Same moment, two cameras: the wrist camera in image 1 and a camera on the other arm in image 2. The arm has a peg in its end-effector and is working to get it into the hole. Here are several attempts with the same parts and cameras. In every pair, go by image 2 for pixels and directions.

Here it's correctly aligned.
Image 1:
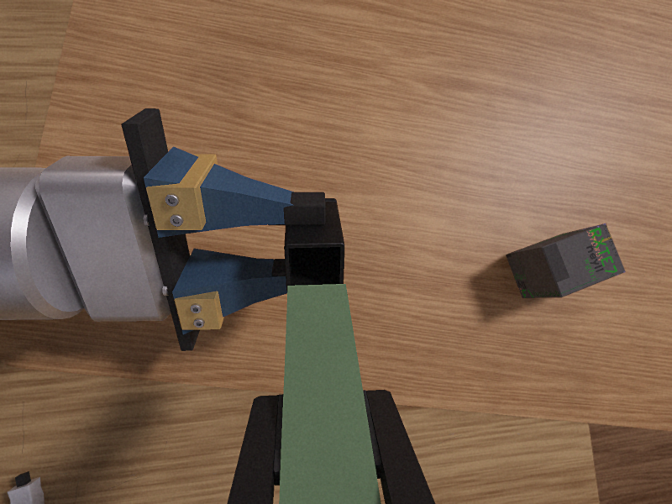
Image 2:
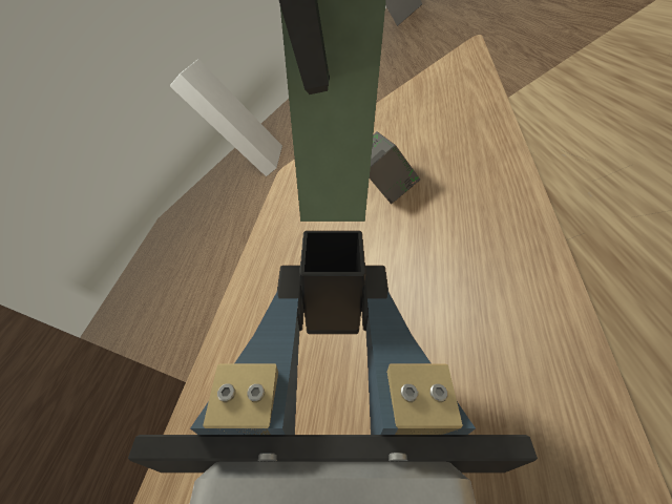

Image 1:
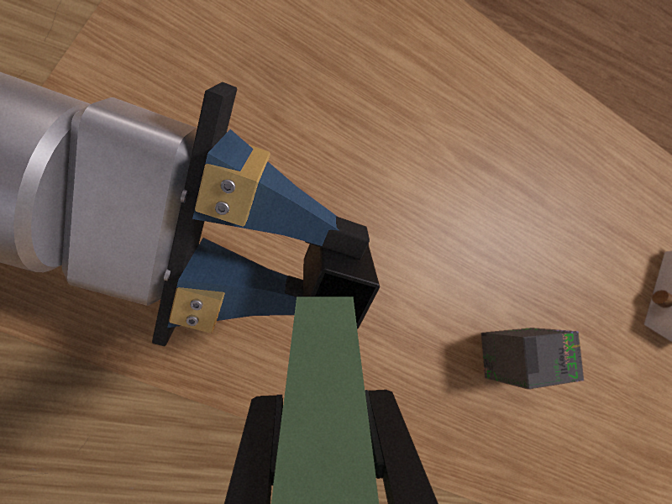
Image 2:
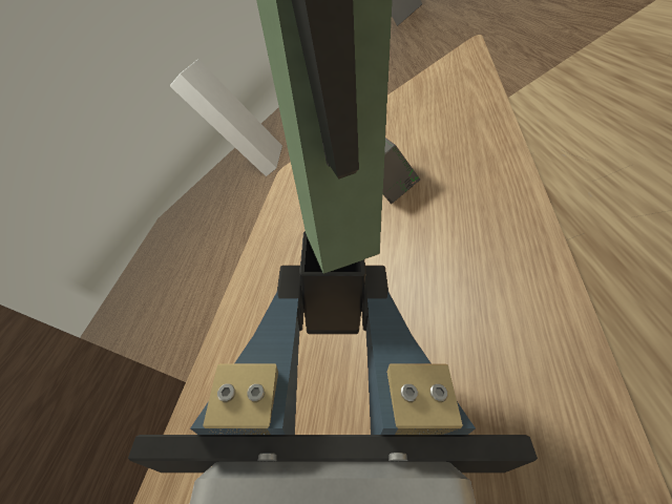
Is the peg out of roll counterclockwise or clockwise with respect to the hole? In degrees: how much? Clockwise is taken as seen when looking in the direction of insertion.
counterclockwise, 20°

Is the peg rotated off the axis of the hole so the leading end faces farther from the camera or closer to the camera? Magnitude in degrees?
farther, 4°

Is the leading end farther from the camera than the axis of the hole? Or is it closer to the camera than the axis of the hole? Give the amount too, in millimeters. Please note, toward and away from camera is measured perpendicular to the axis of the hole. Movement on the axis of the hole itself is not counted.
closer, 6 mm

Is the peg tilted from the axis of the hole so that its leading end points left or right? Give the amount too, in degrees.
right, 4°

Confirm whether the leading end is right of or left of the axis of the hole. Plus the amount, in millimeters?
right, 3 mm
